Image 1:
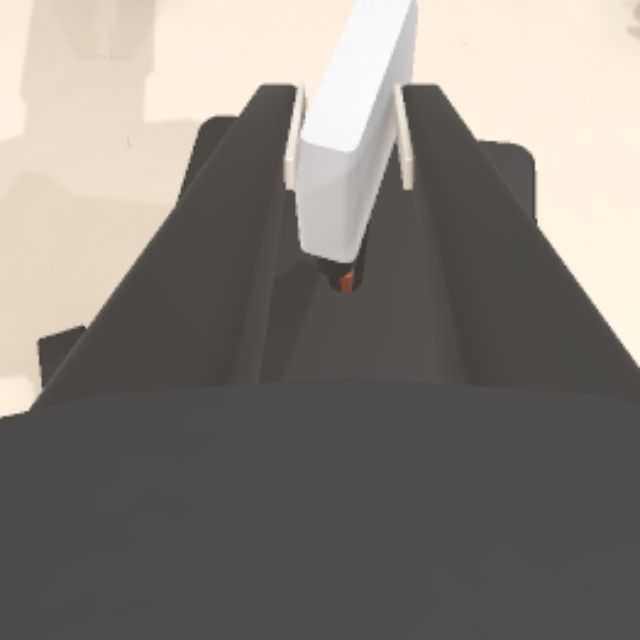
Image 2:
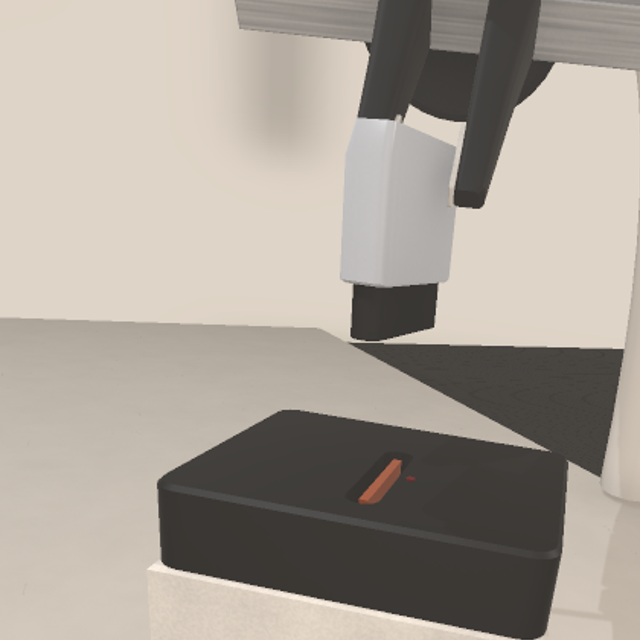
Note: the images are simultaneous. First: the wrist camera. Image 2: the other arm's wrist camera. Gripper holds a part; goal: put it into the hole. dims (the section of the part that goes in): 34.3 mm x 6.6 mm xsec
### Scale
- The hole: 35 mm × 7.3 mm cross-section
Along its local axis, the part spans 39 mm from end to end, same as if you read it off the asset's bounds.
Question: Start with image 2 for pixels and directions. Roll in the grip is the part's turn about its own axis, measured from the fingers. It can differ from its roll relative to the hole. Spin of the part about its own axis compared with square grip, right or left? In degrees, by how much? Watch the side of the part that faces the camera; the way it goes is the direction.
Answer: left, 17°

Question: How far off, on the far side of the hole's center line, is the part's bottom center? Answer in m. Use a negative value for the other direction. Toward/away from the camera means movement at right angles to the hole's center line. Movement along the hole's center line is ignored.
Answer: 0.0118

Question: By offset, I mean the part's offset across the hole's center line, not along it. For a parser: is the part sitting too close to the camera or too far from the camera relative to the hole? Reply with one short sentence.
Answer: It is too far from the camera.

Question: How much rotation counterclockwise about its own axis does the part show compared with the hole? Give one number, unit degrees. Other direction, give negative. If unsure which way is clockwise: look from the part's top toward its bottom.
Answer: -10

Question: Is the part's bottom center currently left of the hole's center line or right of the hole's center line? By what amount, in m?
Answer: right, 0.0004 m
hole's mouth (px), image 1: x=353, y=218
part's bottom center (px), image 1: x=358, y=195
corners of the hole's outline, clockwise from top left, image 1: x=347, y=153, x=377, y=156, x=360, y=293, x=326, y=289
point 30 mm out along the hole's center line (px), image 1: x=352, y=141
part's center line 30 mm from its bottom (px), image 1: x=360, y=94
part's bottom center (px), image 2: x=395, y=332
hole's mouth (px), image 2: x=382, y=474
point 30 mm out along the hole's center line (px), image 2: x=393, y=337
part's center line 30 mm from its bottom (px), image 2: x=407, y=182
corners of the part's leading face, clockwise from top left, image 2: x=345, y=337, x=412, y=323, x=437, y=327, x=374, y=342
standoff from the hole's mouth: 0.0294 m
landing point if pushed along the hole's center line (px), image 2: x=385, y=457
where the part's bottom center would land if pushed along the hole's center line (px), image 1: x=358, y=267

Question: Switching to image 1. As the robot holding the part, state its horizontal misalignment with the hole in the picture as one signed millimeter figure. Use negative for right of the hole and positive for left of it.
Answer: -1.1 mm

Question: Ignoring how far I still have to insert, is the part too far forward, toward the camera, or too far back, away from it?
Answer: It's too far forward.

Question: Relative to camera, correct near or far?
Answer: Far
